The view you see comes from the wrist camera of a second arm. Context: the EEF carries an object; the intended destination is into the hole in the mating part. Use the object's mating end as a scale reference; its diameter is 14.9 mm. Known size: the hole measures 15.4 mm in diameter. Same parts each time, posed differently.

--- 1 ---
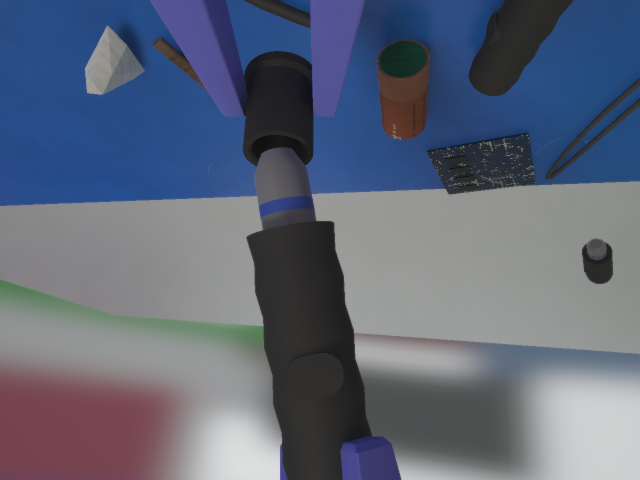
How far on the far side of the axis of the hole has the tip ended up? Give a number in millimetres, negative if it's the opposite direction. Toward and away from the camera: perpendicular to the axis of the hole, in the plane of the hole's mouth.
-5

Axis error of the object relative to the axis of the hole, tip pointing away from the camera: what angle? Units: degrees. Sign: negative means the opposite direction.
-16

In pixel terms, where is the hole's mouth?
(278, 153)

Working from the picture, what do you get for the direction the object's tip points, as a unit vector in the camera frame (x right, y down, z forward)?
[-0.18, -0.98, 0.10]

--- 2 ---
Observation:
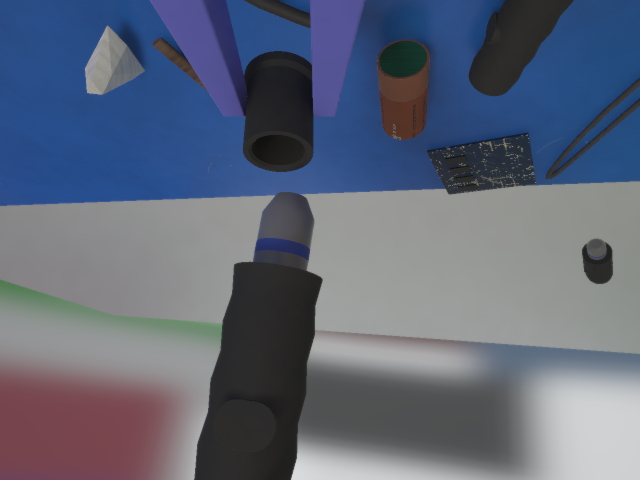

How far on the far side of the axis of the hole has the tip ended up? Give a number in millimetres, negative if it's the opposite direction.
2

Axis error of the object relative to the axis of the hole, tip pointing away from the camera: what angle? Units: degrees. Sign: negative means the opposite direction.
-8

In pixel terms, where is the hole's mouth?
(278, 153)

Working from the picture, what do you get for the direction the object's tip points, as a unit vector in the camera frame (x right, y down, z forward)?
[0.14, -0.95, 0.27]

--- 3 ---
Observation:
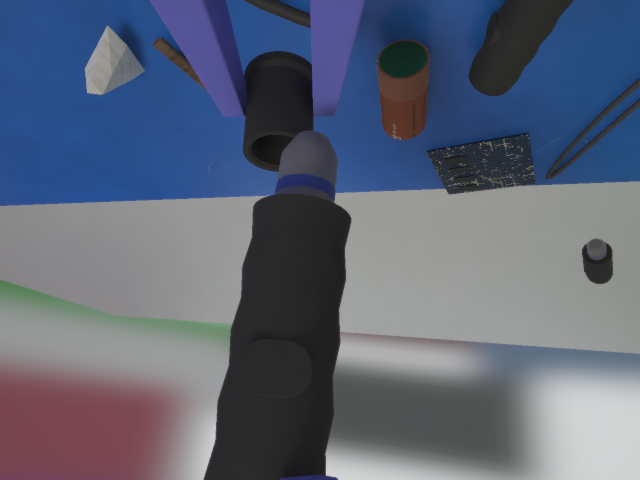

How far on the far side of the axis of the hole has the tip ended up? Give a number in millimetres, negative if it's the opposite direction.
-12

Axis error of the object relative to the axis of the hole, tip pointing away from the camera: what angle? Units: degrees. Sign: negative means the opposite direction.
-3

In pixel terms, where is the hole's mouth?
(278, 153)

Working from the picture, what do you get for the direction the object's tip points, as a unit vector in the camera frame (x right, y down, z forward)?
[0.11, -0.93, 0.36]

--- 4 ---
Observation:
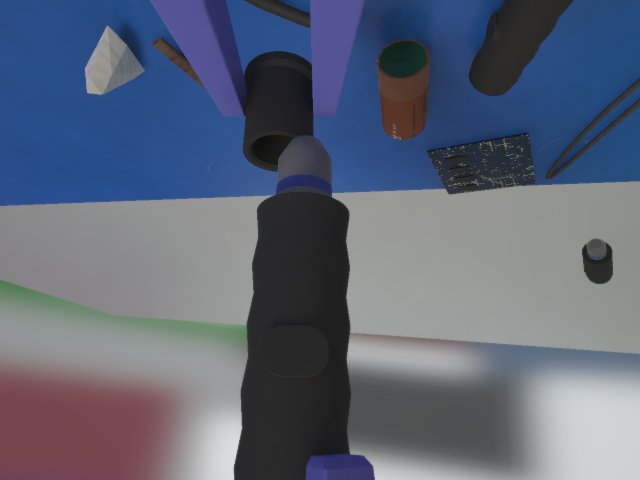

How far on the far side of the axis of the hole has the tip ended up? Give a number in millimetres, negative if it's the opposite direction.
-5

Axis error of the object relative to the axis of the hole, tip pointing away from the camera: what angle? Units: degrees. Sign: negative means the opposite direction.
0

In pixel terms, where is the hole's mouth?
(278, 153)

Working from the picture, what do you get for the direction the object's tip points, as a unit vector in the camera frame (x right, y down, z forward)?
[0.02, -0.92, 0.40]

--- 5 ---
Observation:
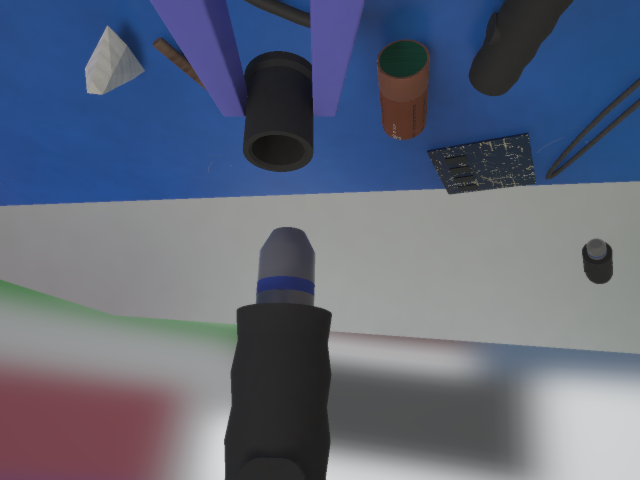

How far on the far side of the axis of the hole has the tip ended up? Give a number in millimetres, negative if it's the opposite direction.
2

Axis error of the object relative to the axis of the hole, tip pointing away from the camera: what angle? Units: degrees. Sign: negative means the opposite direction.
-2

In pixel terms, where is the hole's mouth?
(278, 153)

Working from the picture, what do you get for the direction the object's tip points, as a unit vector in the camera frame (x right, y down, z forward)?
[0.02, -0.93, 0.37]

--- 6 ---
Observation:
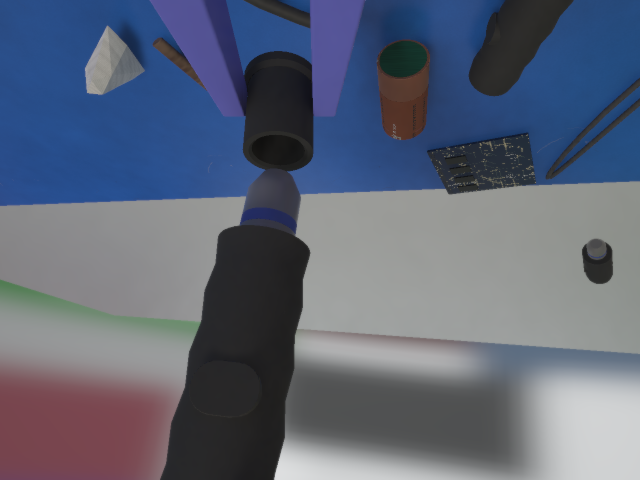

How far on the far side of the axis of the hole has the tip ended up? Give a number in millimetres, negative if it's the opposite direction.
0

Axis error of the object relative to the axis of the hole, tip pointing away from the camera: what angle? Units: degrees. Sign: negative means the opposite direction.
3

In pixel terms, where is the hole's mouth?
(278, 153)

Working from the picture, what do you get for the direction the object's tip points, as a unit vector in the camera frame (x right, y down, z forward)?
[0.11, -0.89, 0.45]

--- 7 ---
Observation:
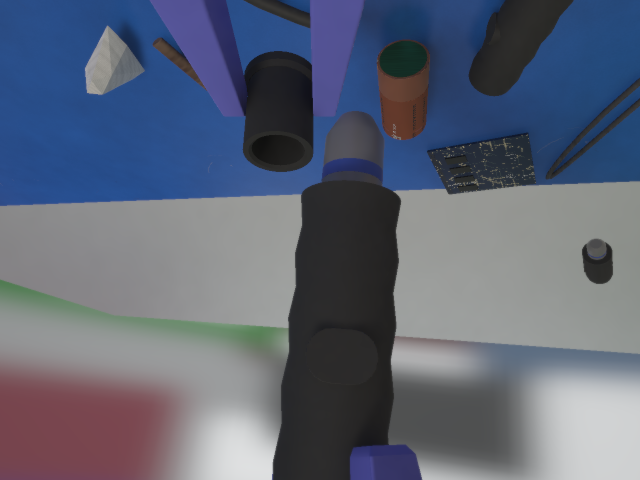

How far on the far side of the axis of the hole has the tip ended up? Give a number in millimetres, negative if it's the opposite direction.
-16

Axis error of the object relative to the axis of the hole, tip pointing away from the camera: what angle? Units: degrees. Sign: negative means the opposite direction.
-7

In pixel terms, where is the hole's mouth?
(278, 153)

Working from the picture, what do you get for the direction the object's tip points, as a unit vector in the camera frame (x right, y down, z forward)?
[0.09, -0.96, 0.28]
